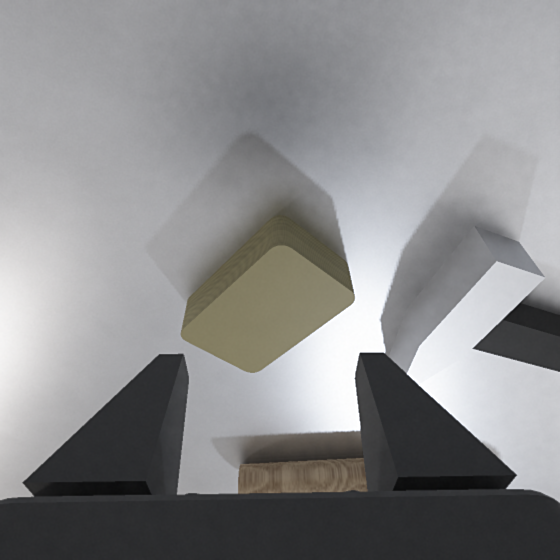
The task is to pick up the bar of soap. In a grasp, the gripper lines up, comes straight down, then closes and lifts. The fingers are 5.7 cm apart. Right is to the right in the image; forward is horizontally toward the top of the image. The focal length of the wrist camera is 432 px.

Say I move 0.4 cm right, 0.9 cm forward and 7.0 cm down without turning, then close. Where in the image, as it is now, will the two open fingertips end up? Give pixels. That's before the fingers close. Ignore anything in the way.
(215, 226) and (344, 225)

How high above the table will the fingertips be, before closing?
0.8 cm

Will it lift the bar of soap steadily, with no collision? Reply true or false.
false

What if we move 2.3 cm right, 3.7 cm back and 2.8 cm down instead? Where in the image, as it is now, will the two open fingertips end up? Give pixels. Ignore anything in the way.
(260, 365) and (389, 364)

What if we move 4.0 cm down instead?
(200, 285) and (340, 284)

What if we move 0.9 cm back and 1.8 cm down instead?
(196, 342) and (345, 341)

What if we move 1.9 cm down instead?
(194, 324) and (348, 322)

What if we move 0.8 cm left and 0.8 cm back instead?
(166, 381) and (330, 379)

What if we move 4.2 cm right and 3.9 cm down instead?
(304, 285) and (444, 284)

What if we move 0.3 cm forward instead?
(185, 360) and (357, 358)
